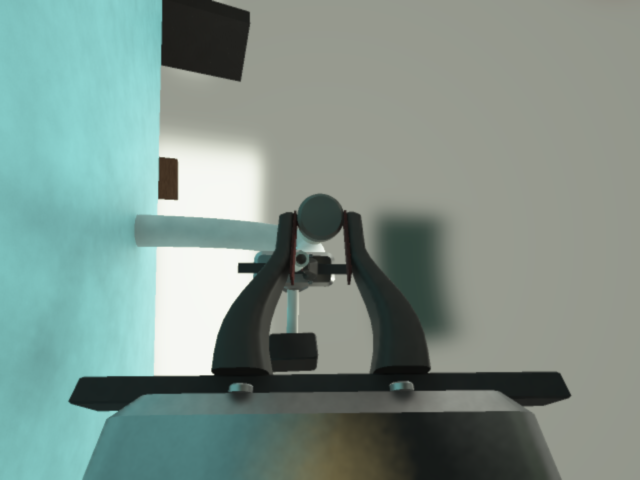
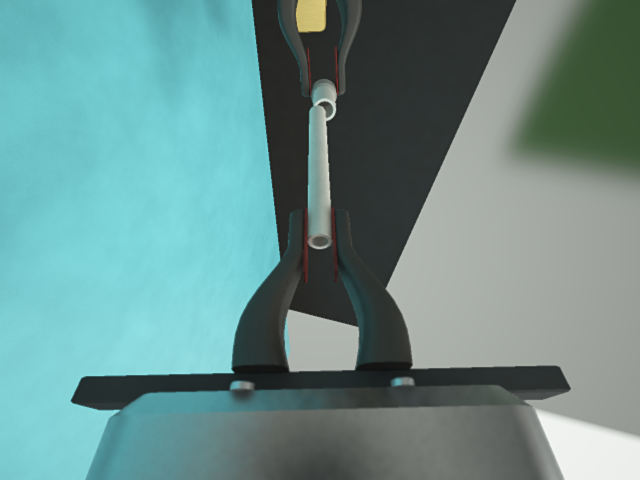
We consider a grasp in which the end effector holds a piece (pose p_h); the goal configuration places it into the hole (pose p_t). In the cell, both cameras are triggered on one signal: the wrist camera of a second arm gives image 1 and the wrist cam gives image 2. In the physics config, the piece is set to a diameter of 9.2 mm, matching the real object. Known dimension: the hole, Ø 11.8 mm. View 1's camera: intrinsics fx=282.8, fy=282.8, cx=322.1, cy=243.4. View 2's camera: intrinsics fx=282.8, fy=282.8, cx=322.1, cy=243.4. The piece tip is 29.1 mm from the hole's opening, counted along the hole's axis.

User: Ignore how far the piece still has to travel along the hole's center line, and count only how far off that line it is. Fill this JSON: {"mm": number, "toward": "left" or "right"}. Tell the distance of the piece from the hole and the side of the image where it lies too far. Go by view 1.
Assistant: {"mm": 4.9, "toward": "left"}

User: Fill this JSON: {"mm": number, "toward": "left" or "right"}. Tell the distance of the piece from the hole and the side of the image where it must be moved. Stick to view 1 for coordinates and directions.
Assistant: {"mm": 4.9, "toward": "right"}

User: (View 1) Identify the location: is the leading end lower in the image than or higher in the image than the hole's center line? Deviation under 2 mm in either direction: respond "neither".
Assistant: lower
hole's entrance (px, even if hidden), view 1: (314, 228)
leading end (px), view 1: (301, 259)
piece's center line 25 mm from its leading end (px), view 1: (299, 261)
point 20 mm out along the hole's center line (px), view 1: (311, 235)
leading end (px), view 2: (317, 113)
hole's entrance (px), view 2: (324, 110)
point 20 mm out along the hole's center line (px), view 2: (325, 125)
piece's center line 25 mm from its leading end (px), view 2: (317, 137)
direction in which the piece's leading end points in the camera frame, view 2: [-0.02, -0.78, 0.62]
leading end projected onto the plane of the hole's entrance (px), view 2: (317, 90)
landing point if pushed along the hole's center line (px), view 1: (304, 254)

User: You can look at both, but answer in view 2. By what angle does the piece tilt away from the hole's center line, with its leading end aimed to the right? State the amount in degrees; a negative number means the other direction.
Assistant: 0

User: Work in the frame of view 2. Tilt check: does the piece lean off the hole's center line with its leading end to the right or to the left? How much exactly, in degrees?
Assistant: 0°

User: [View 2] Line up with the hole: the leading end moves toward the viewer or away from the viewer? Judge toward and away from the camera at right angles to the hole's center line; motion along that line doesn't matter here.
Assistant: away

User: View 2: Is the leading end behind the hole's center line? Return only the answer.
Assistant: no

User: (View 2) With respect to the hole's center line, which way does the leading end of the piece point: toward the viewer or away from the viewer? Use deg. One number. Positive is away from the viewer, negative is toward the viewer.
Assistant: 0
